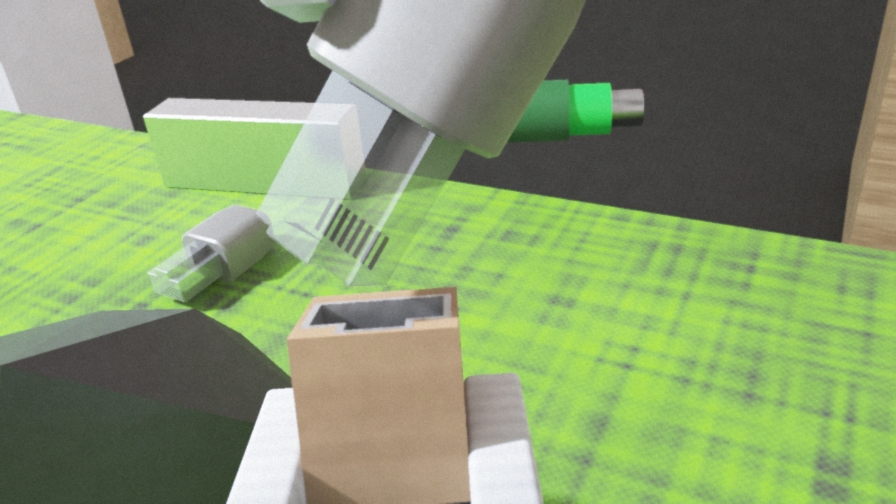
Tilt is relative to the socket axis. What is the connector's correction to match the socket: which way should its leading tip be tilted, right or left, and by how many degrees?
Right, 34 degrees
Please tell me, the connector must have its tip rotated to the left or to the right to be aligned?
To the right.
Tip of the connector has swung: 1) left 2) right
1
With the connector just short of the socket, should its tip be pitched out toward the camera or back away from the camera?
Out toward the camera
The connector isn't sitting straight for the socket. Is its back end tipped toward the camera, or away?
Toward
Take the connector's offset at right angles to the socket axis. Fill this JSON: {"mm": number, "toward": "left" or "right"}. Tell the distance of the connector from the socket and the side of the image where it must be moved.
{"mm": 4.8, "toward": "right"}
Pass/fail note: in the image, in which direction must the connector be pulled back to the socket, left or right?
Right
